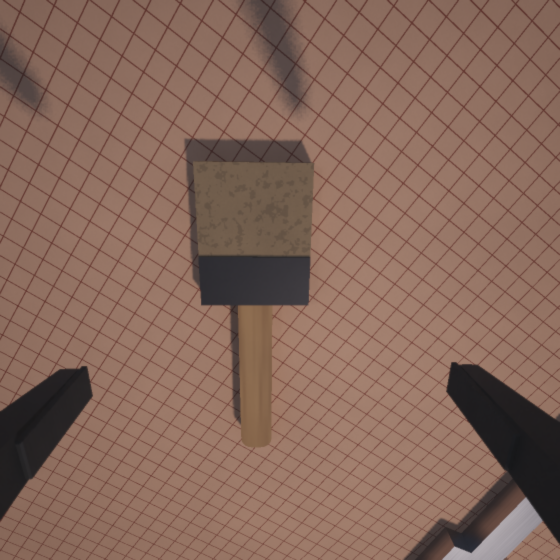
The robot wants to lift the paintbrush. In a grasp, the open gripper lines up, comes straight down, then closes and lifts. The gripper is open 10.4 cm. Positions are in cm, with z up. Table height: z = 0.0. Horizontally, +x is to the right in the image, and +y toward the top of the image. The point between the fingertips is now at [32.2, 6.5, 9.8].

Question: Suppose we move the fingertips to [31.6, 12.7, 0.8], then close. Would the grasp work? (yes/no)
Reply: no

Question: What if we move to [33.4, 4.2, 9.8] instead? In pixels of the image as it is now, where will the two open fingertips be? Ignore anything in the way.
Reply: [143, 443] and [476, 438]

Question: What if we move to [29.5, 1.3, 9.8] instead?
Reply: [35, 517] and [347, 510]

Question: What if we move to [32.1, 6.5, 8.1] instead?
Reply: [113, 351] and [425, 348]

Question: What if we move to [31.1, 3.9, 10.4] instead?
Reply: [59, 466] and [407, 460]
